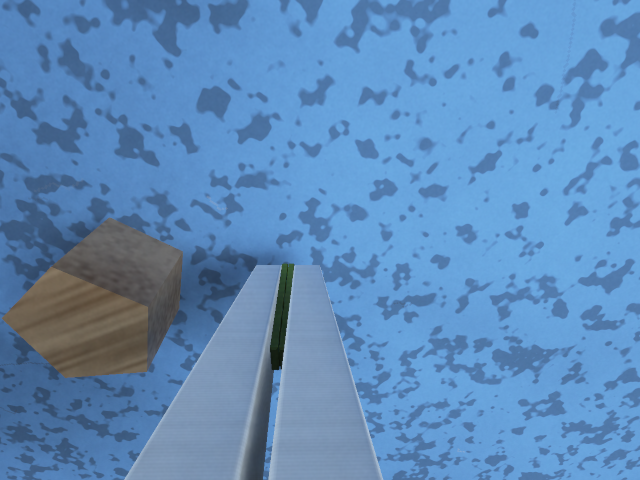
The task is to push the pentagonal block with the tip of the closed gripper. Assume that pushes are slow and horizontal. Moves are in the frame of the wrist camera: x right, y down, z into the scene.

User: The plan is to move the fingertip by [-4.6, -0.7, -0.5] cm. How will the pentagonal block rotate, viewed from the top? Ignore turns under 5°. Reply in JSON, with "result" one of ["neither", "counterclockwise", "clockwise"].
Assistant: {"result": "counterclockwise"}
